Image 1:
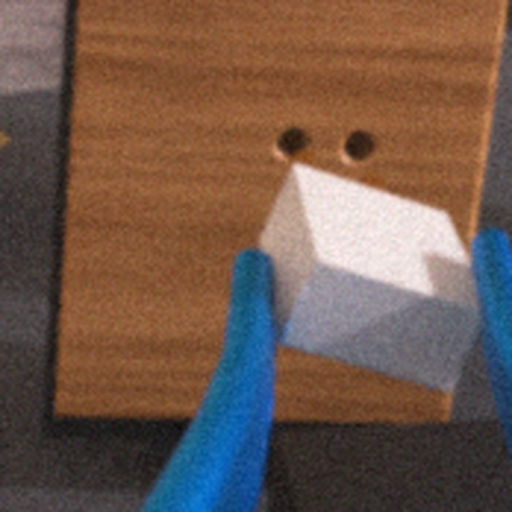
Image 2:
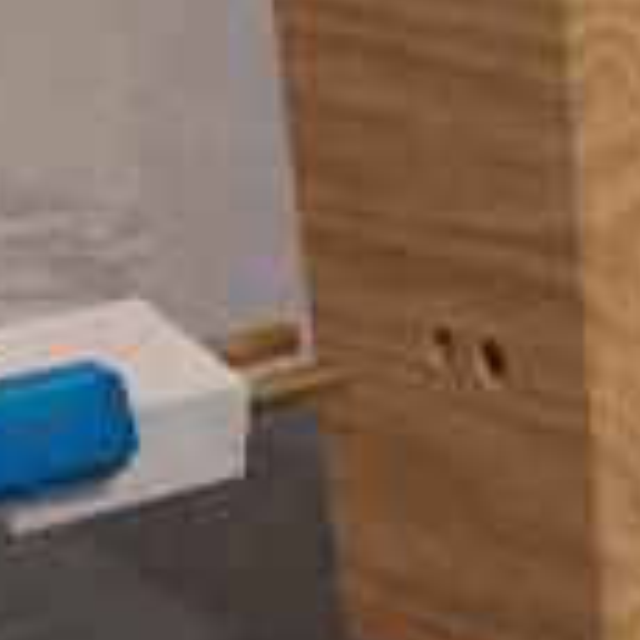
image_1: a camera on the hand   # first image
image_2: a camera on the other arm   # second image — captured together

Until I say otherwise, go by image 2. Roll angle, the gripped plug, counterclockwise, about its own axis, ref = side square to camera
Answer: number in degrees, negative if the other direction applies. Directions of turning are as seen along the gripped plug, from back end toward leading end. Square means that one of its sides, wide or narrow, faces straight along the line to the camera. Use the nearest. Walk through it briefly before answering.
Across its leading end, its midline runs from [316, 370] to [319, 341]
Square to the camera, that would run from [321, 372] to [313, 340]
So it's rolled about 33° clockwise
So: -33
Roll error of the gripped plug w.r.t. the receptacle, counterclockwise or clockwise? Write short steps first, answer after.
Across its leading end, its midline runs from [316, 370] to [319, 341]
Matched to the receptacle, that would run from [319, 372] to [316, 340]
So it's rolled about 17° clockwise
So: Clockwise
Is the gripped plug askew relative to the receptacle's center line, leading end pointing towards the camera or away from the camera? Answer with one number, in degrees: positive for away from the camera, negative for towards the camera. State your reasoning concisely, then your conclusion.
Leading end at [317, 356]
10 mm back along its center line: [225, 377]
If it were straight, that would be at [221, 377]
The difference has a component of 3.1 px towards the camera
At about 5.21 px/mm, that's 3.1 / 5.21 = 0.6 mm
Its back end leans asin(0.6 / 10) = 3° that way, so its leading end points away from the camera
So: 3
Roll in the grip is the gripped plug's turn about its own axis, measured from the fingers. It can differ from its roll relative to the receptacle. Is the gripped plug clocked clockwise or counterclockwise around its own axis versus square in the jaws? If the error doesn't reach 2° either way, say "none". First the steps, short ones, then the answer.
Across its leading end, its midline runs from [316, 370] to [319, 341]
Square in the fingers, that would run from [321, 372] to [314, 340]
So it's rolled about 27° clockwise
So: Clockwise
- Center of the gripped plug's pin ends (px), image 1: [337, 175]
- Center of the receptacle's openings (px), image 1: [326, 146]
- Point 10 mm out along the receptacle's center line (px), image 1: [331, 179]
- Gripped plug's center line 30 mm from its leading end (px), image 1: [377, 300]
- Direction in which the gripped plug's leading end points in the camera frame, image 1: [-0.24, -0.30, 0.92]
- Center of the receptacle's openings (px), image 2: [466, 357]
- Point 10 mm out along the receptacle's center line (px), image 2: [381, 377]
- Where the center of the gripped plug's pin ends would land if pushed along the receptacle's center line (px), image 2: [463, 323]
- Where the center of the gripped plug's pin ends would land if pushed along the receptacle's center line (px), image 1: [328, 121]
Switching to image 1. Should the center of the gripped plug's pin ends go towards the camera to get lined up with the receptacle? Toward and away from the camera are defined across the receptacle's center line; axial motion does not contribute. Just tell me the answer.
No
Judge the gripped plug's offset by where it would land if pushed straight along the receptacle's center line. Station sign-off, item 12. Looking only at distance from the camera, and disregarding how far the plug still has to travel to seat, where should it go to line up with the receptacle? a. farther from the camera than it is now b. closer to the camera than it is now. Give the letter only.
a
